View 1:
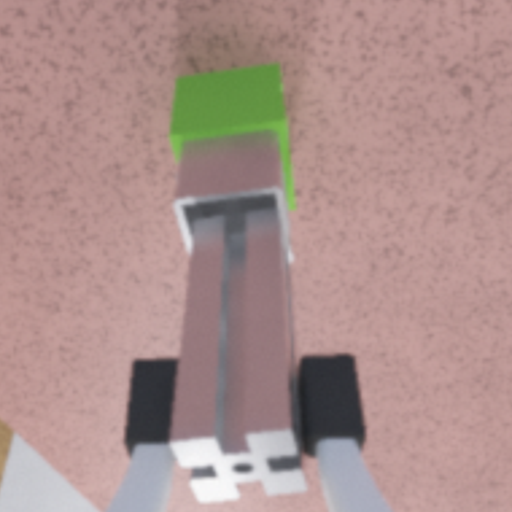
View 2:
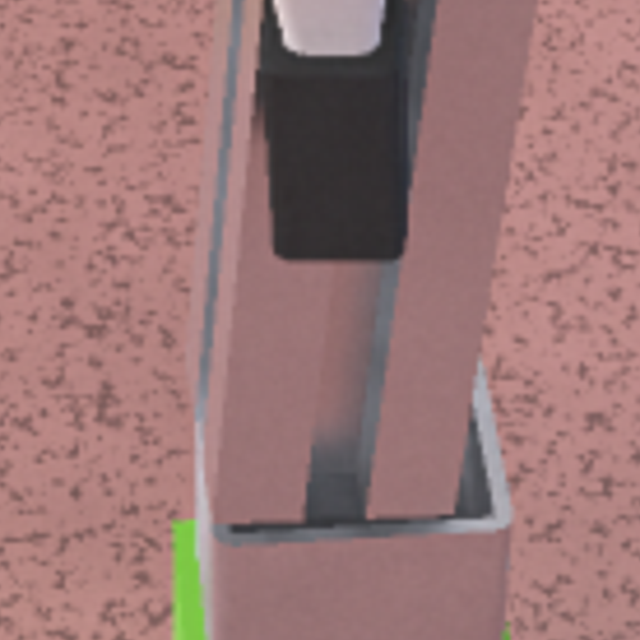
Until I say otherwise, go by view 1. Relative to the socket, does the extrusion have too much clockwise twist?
No.
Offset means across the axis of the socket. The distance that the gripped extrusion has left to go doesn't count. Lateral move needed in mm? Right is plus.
-2.1 mm
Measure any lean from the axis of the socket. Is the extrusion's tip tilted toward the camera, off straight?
No.
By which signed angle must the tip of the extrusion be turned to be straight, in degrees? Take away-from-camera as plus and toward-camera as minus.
-4.3°
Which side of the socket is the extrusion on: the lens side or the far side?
the far side
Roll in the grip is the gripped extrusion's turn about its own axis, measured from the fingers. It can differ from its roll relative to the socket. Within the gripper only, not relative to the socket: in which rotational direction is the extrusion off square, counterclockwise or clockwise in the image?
Counterclockwise
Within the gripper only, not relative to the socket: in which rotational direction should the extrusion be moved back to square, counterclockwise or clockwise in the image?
Clockwise
